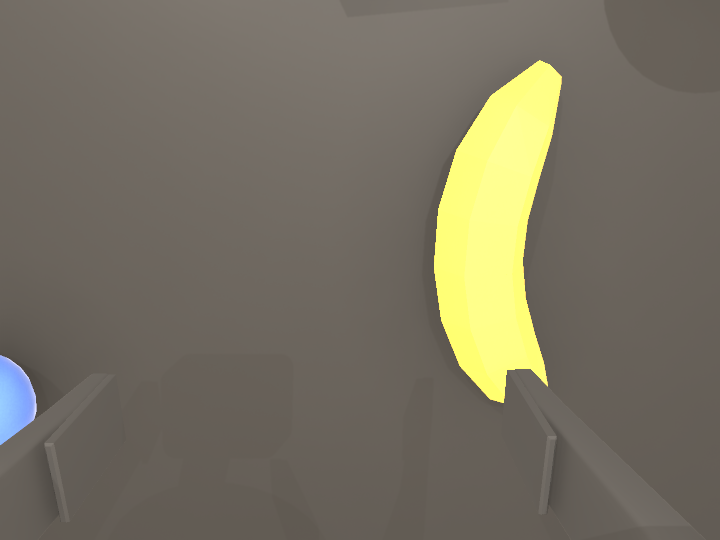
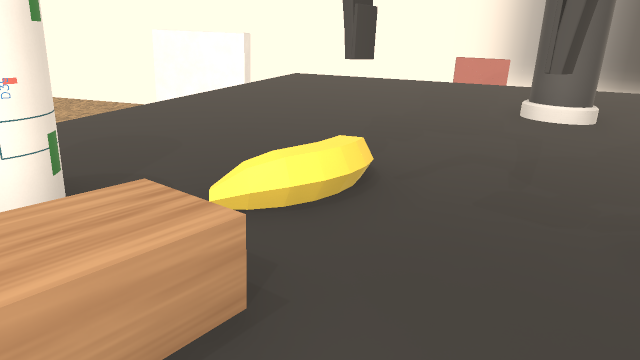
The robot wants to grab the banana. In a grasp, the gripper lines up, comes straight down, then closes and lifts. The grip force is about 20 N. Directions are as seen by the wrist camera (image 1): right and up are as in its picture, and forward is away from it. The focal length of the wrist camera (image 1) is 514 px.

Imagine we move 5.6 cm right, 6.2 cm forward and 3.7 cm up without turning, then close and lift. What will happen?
It's held firmly, and lifts cleanly.

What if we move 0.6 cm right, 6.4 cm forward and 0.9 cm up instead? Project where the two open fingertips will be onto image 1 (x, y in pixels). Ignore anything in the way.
(217, 338) and (472, 335)

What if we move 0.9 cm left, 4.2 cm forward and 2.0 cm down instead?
(154, 434) and (442, 430)
